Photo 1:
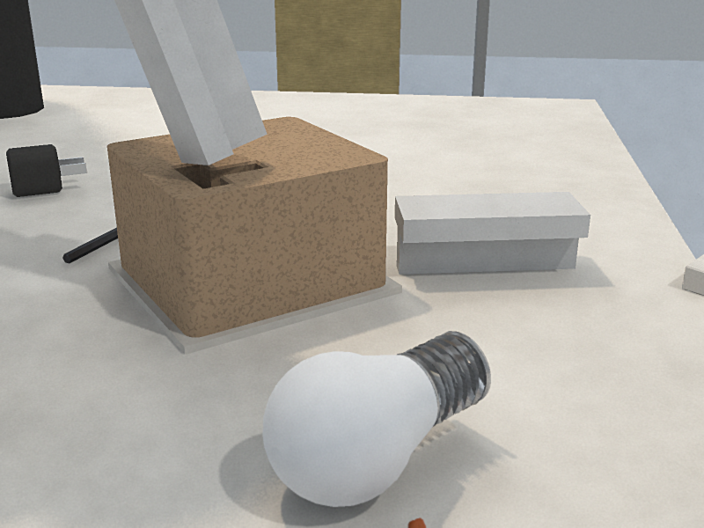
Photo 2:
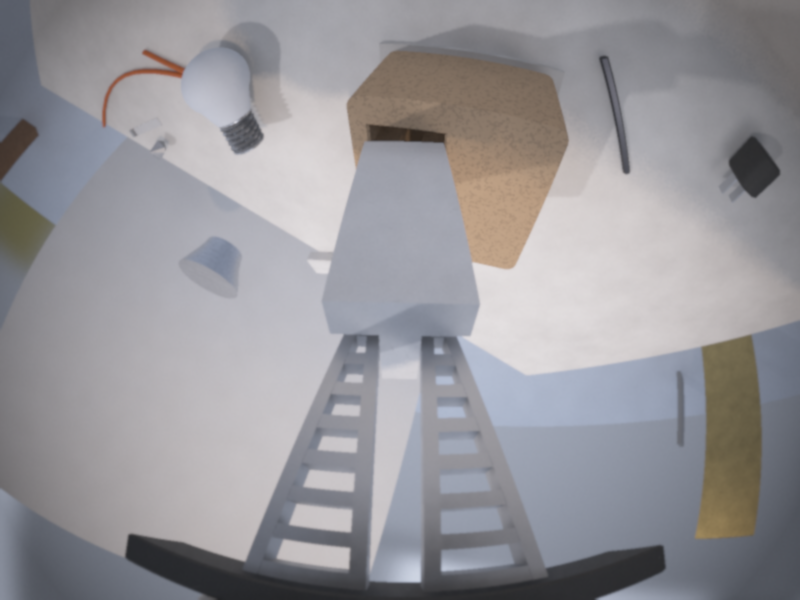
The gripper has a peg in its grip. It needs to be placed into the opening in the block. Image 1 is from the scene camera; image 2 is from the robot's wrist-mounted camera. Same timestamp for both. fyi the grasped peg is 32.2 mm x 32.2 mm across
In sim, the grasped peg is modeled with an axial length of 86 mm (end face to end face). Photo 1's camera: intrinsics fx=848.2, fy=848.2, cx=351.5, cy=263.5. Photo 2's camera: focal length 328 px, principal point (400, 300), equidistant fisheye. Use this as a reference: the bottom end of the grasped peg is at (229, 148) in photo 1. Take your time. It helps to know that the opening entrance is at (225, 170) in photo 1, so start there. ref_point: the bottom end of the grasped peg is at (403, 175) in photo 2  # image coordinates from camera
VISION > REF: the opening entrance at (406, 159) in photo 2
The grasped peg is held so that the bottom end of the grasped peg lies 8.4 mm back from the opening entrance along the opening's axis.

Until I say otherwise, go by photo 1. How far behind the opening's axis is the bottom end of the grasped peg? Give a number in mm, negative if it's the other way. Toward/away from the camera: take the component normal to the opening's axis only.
1.9
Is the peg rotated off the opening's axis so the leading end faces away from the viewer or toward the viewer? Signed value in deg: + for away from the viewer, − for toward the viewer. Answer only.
-7
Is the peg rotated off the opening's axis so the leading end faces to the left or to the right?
Right
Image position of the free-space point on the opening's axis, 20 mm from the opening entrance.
(222, 122)
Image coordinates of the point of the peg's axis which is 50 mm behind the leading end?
(182, 29)
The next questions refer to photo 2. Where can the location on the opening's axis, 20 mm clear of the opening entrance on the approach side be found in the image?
(394, 188)
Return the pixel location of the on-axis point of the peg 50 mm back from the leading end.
(402, 249)
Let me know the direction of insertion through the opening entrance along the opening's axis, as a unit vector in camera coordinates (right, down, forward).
[0.25, -0.86, 0.45]
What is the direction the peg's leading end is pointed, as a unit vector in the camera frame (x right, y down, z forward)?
[0.02, -0.75, 0.66]
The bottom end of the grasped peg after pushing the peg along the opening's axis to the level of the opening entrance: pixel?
(408, 164)
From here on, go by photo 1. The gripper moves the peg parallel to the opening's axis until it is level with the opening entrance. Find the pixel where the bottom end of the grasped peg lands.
(230, 168)
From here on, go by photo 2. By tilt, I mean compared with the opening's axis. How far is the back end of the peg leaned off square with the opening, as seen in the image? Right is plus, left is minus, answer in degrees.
9°
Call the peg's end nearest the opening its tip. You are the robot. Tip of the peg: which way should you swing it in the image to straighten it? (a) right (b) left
a
